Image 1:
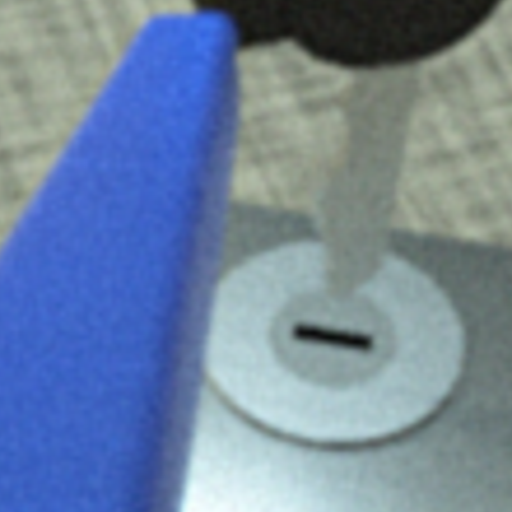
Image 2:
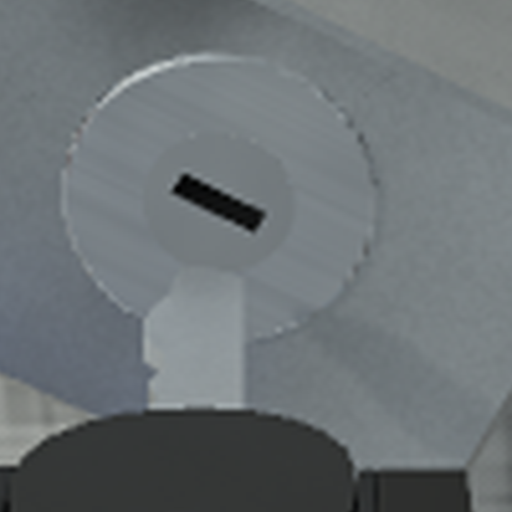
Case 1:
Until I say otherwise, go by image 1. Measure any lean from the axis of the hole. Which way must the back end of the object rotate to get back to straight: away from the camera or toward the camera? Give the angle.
Toward the camera, 6°

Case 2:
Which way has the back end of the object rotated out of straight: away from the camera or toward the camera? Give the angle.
Away from the camera, 6°

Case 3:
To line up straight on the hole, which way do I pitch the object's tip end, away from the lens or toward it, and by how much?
Away from the lens, 6°

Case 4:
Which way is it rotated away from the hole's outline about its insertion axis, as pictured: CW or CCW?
CCW

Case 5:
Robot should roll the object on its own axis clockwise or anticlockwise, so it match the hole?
clockwise

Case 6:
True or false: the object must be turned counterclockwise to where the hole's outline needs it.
False

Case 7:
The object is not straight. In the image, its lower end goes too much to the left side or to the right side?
left

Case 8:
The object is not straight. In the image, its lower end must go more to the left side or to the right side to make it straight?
right

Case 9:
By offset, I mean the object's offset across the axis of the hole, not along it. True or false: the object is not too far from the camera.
True

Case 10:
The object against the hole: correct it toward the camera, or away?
away

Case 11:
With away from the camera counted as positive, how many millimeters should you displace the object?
2.8 mm
